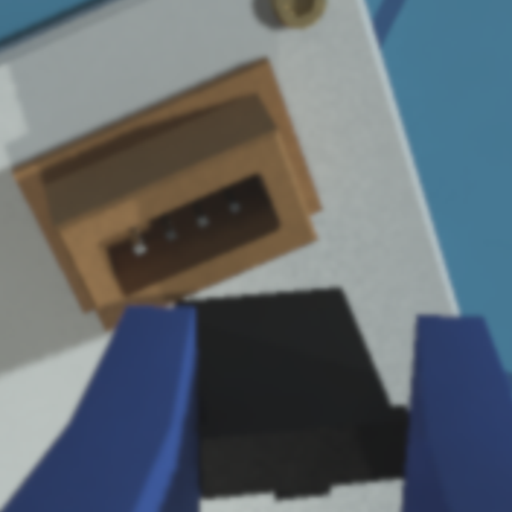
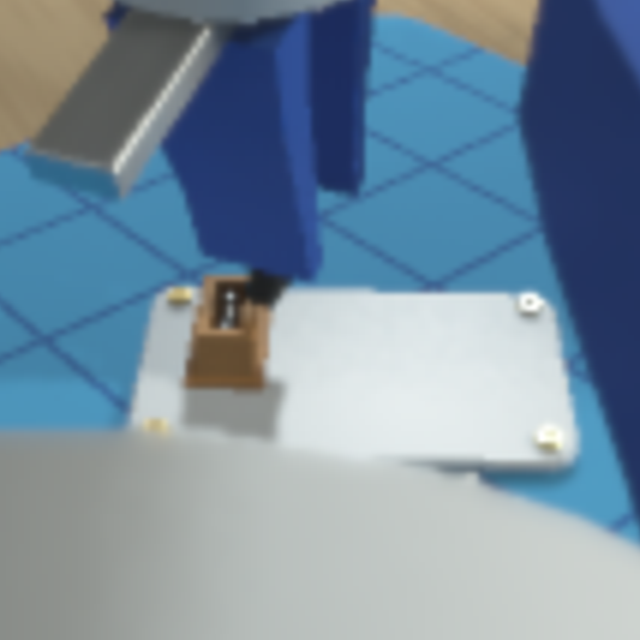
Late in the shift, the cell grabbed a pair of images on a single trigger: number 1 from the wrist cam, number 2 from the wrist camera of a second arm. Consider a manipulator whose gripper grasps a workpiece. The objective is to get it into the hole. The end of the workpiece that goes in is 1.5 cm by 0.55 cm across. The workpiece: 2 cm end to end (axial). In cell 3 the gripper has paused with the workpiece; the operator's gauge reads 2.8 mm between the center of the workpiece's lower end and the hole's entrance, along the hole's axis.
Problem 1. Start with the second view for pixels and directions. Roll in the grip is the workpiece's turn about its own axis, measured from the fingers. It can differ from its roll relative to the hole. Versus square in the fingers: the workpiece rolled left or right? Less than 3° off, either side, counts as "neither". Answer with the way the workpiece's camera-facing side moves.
neither
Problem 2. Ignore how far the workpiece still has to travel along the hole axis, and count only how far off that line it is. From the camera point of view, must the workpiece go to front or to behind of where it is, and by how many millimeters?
To front, 2 mm
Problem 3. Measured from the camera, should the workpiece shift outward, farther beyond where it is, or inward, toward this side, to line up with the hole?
Inward
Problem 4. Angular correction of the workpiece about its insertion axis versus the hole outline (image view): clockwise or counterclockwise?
counterclockwise
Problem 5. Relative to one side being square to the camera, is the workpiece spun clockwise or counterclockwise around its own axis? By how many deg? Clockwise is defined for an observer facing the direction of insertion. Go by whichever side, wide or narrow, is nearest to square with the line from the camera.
Unclear from this view: probably between 40° clockwise and 9° clockwise. A closer look or another angle would help.
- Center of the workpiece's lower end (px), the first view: [258, 318]
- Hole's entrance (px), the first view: [189, 236]
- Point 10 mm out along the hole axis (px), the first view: [210, 288]
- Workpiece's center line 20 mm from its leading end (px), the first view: [305, 458]
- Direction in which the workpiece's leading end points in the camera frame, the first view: [-0.20, -0.68, 0.71]
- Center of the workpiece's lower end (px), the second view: [273, 285]
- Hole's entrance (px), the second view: [228, 304]
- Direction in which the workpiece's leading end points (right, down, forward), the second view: [-0.03, 0.84, 0.54]
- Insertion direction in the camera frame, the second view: [0.04, 0.87, 0.49]
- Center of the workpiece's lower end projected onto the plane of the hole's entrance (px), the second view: [273, 297]
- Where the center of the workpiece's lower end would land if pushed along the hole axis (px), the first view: [252, 303]
